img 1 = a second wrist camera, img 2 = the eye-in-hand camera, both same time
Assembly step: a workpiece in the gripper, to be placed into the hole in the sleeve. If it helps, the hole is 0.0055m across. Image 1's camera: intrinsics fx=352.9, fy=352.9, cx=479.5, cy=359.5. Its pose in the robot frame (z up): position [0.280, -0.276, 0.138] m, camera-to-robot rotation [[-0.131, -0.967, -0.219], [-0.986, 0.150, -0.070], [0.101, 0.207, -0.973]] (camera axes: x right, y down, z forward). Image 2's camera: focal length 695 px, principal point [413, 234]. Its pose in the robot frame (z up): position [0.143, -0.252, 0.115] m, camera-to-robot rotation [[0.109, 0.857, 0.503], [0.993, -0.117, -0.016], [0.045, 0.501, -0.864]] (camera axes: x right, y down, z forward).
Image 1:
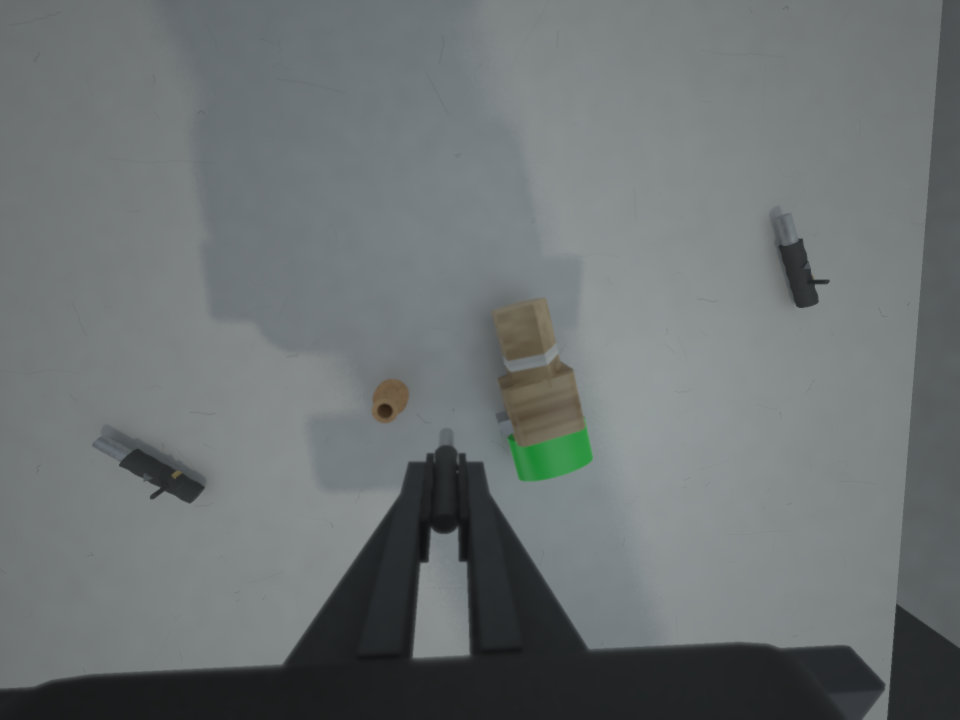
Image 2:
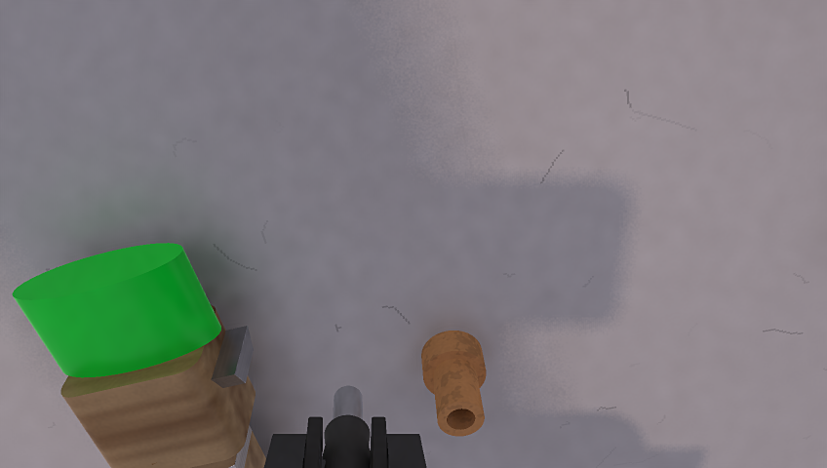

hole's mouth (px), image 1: [384, 411]
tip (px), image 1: [446, 433]
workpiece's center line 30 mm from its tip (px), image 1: [445, 498]
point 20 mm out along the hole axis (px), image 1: [373, 435]
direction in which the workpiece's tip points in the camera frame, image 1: [-0.07, -0.40, 0.91]
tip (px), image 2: [348, 397]
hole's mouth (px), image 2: [460, 419]
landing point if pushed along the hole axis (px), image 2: [348, 388]
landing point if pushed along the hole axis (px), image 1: [446, 430]

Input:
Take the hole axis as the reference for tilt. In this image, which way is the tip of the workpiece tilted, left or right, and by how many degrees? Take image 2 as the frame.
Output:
Left, 2.1 degrees

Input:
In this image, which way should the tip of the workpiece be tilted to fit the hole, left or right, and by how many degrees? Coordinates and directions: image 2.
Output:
Right, 2.1 degrees

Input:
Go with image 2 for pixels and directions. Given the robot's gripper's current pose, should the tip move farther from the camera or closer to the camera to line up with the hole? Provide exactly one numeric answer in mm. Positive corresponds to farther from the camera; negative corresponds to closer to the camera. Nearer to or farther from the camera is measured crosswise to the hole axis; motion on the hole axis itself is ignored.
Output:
9.4

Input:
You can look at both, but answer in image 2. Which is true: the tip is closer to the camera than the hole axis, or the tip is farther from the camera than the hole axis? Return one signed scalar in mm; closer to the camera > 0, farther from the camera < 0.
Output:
9.4

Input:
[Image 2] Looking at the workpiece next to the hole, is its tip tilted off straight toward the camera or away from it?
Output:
Its tip is tilted off away from the camera.

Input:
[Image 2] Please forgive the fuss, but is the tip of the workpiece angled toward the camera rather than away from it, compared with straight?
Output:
No
